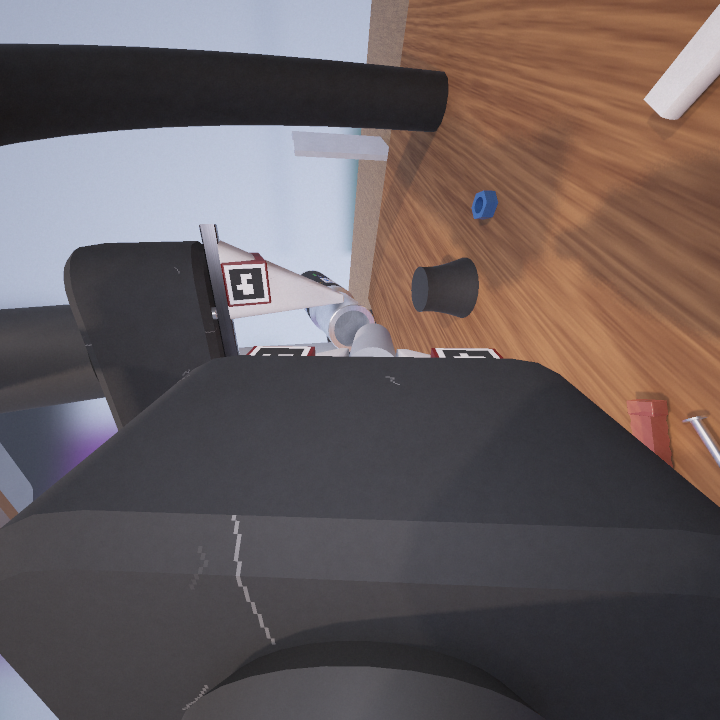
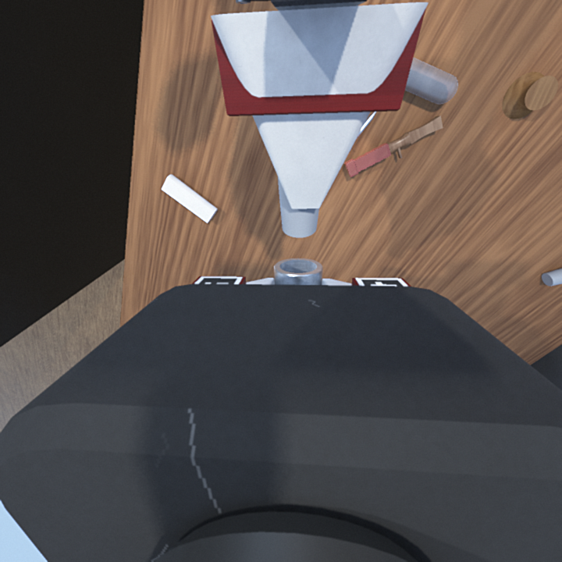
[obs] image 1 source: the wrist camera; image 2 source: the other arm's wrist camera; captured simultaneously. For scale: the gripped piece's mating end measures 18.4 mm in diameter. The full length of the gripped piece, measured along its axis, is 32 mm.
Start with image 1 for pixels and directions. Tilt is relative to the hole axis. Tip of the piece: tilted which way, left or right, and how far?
21° to the right
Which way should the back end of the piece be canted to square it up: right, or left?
It should be canted right.
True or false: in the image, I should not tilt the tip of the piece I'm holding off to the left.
False
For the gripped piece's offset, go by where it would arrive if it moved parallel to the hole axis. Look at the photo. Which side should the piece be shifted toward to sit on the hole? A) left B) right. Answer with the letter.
A
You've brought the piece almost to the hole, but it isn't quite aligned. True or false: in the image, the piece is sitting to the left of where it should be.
False
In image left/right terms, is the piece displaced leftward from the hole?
No
